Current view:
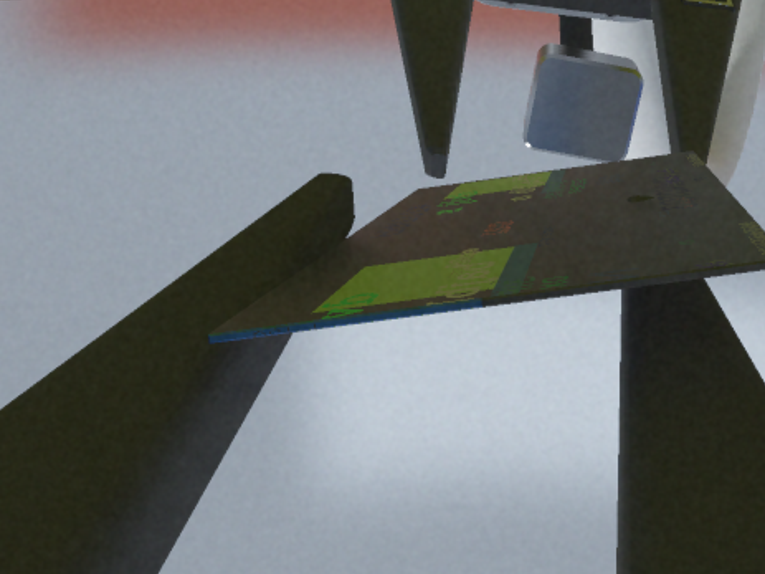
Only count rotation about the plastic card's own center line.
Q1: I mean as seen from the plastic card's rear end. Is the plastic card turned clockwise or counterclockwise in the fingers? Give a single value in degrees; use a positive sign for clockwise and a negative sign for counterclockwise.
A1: -12

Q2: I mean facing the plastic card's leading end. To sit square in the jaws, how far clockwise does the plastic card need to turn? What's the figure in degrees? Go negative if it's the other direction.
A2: -12

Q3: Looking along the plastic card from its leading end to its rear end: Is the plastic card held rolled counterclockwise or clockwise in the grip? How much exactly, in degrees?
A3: clockwise, 12 degrees
